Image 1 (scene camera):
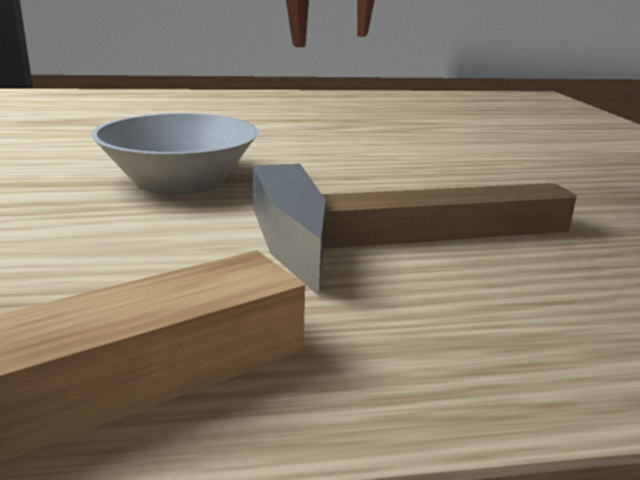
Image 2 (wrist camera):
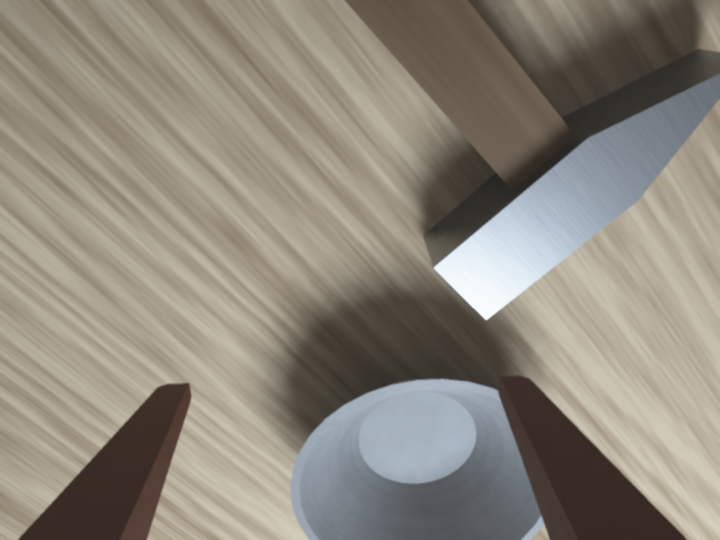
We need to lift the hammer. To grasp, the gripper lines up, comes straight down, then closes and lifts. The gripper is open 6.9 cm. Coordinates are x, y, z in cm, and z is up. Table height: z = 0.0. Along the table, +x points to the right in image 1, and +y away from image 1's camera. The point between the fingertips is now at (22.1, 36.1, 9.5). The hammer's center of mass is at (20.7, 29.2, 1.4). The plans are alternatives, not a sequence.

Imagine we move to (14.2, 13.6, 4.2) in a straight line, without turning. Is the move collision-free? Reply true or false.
true

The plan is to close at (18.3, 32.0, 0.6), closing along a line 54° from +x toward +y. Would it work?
No

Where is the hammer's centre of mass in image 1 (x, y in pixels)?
(304, 214)

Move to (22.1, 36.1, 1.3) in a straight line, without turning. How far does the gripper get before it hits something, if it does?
About 6.7 cm

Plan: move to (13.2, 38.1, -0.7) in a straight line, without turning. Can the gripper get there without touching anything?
No.
